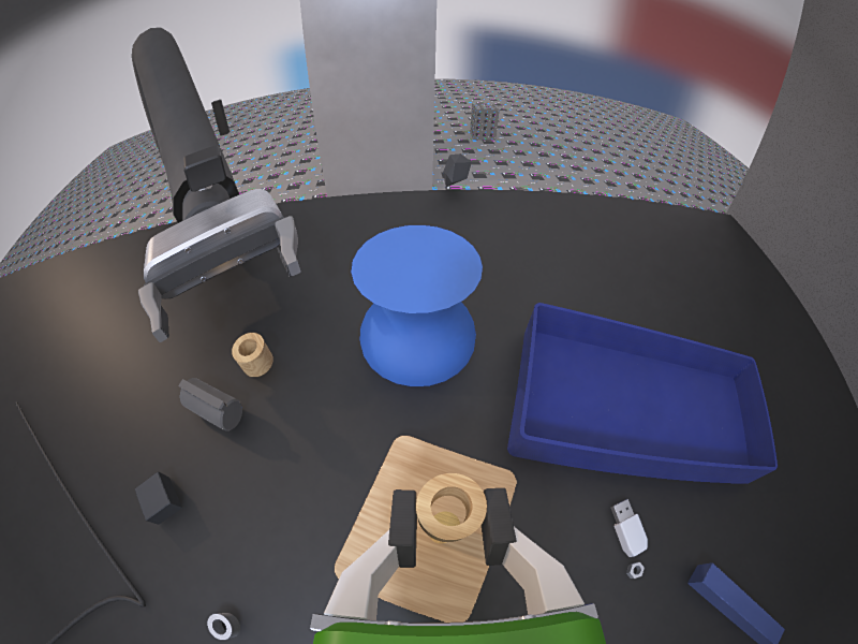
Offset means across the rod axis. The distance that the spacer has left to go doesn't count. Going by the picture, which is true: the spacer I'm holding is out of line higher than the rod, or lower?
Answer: higher
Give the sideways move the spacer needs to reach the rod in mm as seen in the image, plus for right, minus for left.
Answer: -0.9 mm
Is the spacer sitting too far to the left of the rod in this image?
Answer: No
